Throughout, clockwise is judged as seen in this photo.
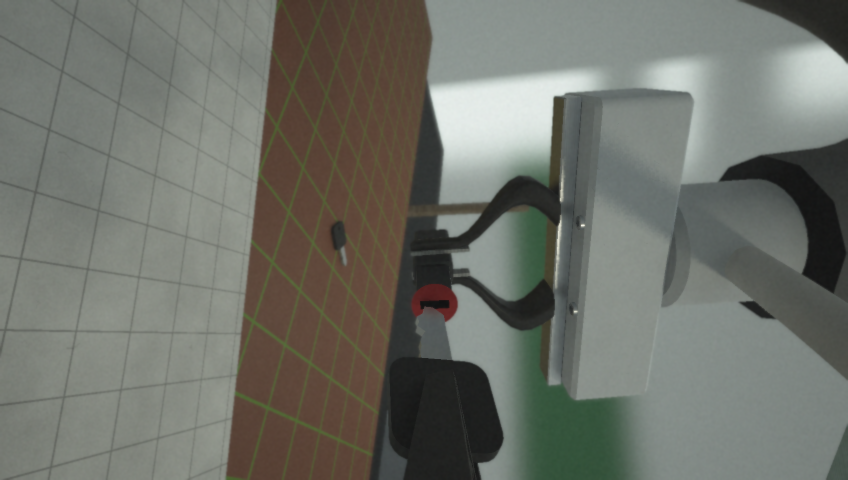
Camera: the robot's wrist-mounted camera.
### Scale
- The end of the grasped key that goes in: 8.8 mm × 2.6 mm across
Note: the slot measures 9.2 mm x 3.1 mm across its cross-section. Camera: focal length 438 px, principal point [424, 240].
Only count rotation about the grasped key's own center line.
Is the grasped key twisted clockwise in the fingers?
Yes
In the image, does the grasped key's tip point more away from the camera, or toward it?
Away
